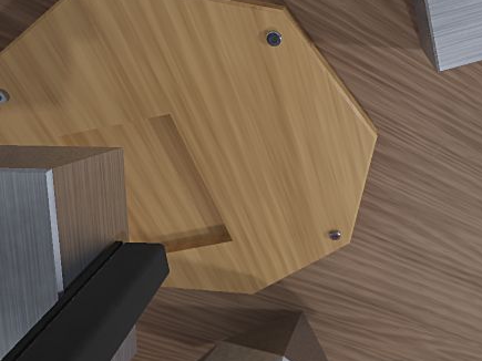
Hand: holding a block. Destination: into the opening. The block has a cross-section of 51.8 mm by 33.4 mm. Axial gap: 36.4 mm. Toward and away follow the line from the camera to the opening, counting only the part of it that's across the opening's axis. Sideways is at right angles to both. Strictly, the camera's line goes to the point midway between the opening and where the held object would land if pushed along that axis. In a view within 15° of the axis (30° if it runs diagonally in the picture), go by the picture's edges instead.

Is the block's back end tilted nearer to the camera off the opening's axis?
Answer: yes
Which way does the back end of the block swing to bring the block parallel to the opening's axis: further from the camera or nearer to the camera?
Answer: further
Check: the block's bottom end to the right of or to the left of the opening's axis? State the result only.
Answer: left
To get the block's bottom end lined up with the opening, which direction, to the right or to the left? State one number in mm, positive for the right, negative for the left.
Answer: +10.1
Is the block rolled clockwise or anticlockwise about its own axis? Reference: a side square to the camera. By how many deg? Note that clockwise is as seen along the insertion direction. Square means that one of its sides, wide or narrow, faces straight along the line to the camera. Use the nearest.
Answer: 31 degrees clockwise
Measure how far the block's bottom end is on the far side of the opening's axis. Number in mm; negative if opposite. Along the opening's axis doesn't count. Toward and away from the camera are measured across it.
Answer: -7.3
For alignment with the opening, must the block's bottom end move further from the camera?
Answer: yes
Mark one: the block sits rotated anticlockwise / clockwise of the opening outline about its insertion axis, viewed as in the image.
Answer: clockwise
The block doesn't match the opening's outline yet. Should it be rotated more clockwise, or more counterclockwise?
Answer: It should be rotated more counterclockwise.
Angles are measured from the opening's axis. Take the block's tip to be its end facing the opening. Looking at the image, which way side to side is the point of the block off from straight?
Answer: Right
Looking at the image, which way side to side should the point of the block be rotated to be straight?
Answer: Left
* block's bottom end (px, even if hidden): (62,250)
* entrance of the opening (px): (153,193)
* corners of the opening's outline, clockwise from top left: (57,136), (169,113), (233,240), (140,258)
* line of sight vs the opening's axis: 45 degrees
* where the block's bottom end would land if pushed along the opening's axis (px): (135,164)
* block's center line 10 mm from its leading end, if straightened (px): (32,286)
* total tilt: 21 degrees
